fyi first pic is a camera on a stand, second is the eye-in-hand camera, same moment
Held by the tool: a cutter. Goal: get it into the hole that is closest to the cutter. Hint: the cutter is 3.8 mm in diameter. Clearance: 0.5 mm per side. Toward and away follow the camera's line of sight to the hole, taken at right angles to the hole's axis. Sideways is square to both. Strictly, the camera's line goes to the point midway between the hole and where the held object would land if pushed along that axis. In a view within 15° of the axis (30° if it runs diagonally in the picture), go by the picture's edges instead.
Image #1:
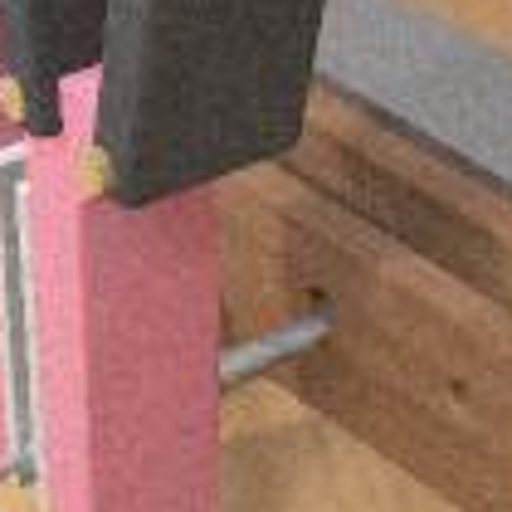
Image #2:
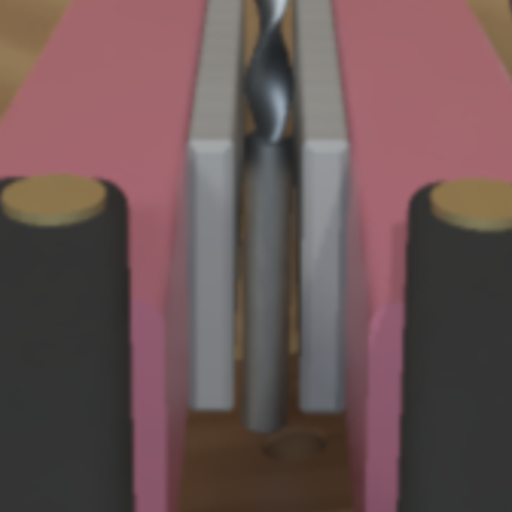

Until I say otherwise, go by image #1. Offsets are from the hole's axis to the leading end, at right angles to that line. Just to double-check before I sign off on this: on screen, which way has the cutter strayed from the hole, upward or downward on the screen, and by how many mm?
Downward, 1.8 mm
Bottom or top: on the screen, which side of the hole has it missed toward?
bottom
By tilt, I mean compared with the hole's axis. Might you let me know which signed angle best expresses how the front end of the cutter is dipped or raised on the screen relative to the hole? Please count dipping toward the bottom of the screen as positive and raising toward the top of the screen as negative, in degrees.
+6.6°
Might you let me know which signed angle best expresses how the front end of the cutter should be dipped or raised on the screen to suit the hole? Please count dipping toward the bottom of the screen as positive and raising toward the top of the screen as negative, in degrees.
-6.6°
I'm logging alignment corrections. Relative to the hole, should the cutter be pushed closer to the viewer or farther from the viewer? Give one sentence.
It should be pushed farther from the viewer.
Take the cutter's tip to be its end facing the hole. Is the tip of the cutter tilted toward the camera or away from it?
toward
